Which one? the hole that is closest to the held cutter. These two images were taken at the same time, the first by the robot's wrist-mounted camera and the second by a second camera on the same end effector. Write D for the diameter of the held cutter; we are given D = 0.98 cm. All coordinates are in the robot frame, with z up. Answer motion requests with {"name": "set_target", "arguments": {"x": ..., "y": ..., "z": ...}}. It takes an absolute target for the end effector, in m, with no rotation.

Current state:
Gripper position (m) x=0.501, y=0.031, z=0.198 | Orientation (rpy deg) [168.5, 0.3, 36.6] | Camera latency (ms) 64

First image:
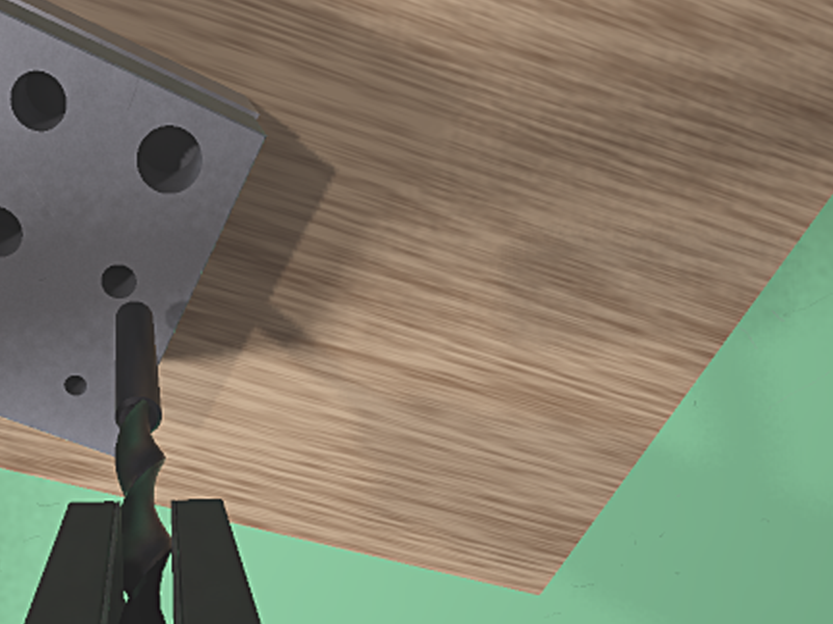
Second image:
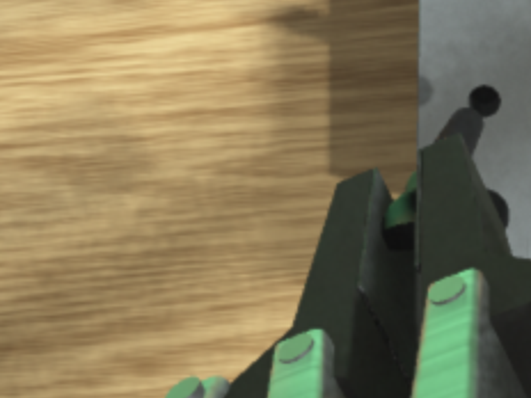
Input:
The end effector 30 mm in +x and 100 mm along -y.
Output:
{"name": "set_target", "arguments": {"x": 0.531, "y": -0.069, "z": 0.198}}
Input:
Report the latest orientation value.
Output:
[168.5, 0.3, 36.6]
